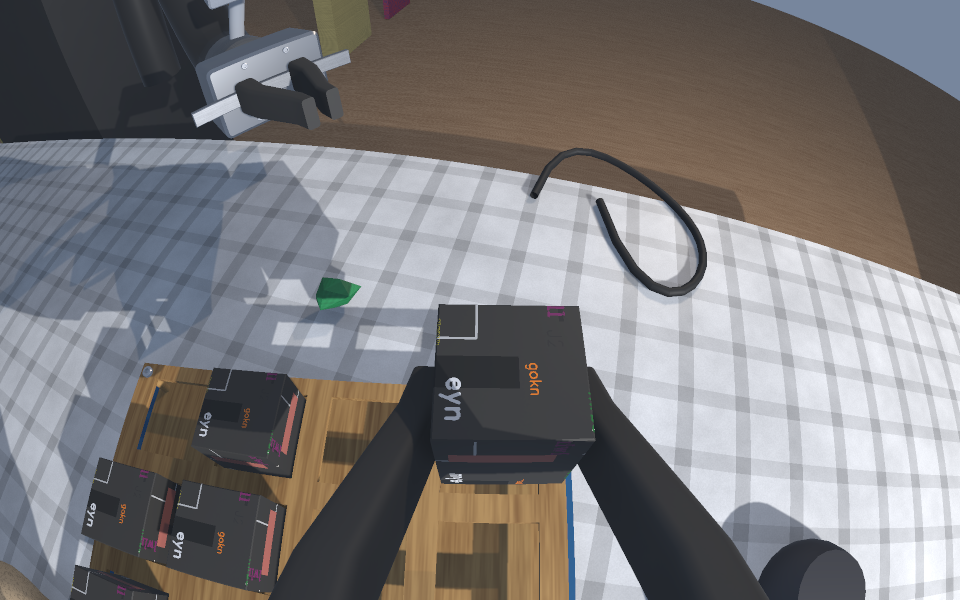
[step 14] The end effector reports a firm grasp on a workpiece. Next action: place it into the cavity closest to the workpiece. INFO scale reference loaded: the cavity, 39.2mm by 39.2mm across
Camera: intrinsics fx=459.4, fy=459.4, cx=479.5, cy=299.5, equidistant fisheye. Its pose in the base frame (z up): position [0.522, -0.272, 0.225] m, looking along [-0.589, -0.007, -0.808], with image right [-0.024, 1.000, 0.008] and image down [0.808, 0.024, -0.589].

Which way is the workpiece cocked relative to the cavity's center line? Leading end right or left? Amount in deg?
1° left
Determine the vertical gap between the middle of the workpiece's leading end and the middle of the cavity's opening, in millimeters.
43.8
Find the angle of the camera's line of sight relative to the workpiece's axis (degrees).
20
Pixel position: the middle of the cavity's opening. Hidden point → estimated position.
(490, 447)
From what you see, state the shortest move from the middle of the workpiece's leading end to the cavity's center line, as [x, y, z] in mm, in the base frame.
[-7.6, -2.4, 0.0]
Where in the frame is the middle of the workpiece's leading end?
(501, 429)
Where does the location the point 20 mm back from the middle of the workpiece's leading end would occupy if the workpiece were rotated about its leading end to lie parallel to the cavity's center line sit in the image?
(504, 404)
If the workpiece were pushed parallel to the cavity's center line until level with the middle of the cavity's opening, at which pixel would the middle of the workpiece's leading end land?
(495, 465)
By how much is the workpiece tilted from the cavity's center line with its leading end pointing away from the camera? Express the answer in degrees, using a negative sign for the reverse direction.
0
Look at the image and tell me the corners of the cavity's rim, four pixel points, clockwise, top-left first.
(444, 402), (536, 404), (538, 494), (439, 492)
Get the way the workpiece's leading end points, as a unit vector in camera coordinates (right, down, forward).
[-0.02, 0.59, 0.81]
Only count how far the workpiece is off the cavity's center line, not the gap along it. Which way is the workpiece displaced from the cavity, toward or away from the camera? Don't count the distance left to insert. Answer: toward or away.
toward
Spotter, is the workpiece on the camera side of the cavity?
Yes
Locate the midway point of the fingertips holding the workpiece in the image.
(503, 395)
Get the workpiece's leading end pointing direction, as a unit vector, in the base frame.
[0.00, -0.01, -1.00]
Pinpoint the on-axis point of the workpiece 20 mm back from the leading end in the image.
(505, 404)
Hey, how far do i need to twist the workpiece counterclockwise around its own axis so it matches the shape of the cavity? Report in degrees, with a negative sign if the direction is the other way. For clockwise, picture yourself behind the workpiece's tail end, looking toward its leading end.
-1
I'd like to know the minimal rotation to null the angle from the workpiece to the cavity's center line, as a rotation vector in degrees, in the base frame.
[1, 0, 0]
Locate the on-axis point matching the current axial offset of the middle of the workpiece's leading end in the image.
(493, 406)
